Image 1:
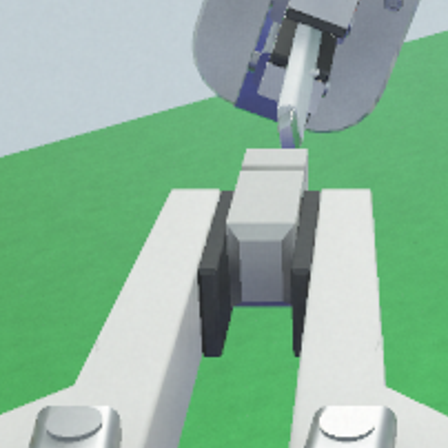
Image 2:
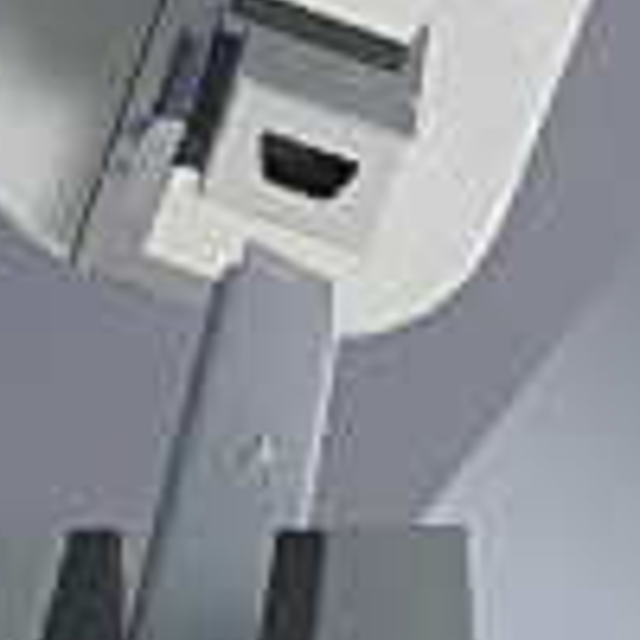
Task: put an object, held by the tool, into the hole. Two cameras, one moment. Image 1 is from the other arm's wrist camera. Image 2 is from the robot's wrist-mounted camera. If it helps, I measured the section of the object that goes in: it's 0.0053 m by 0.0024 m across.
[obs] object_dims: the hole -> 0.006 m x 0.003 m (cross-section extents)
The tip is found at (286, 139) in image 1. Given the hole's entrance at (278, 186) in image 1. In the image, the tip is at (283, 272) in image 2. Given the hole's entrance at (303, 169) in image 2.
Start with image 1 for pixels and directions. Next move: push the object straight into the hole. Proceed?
No. Twist the object 8.4° counterclockwise, as seen from its back end. Then guide it straight in.

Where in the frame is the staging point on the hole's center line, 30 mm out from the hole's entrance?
(294, 106)

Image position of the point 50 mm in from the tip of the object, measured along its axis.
(308, 35)

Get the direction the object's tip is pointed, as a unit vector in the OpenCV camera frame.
[0.00, 0.39, -0.92]

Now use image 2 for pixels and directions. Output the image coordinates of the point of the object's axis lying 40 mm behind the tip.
(215, 599)

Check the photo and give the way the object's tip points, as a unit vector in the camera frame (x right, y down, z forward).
[0.02, -0.41, 0.91]

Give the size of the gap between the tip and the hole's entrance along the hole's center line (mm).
16.1 mm

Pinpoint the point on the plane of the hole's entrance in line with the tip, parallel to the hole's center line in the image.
(304, 172)

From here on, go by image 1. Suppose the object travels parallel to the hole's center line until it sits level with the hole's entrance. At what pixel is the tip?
(277, 185)
